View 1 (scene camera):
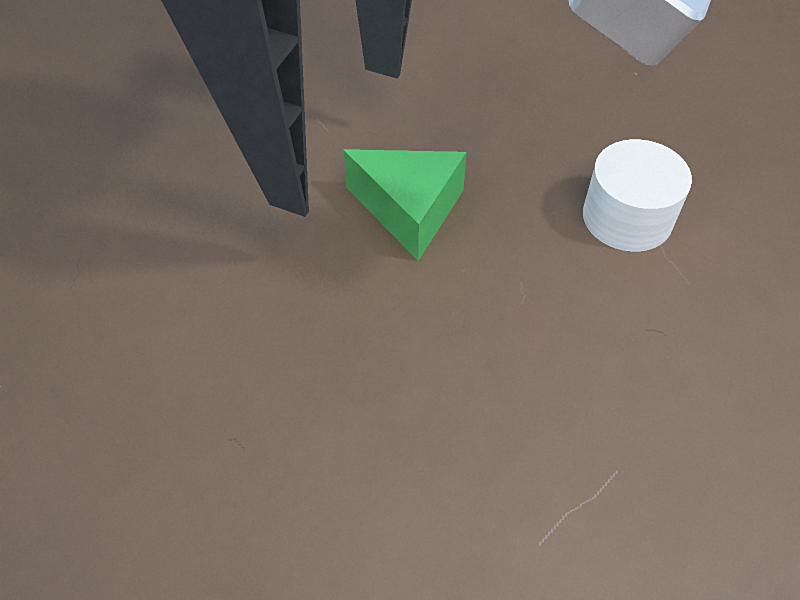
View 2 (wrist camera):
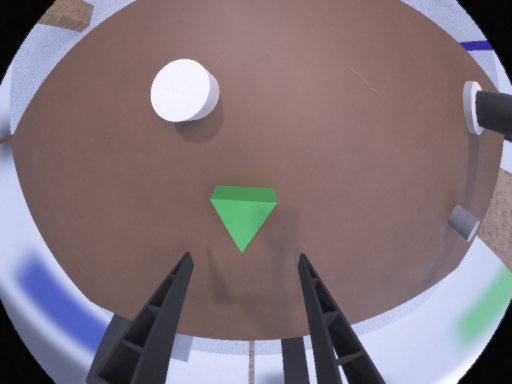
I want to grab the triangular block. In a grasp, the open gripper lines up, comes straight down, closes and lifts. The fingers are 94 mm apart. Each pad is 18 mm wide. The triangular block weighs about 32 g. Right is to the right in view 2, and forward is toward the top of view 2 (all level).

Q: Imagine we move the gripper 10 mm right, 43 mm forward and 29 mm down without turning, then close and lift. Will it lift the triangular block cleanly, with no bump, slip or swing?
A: Yes

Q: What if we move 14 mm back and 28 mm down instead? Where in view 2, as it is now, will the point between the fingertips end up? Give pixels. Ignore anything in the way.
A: (246, 251)

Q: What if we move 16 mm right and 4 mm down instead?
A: (262, 258)
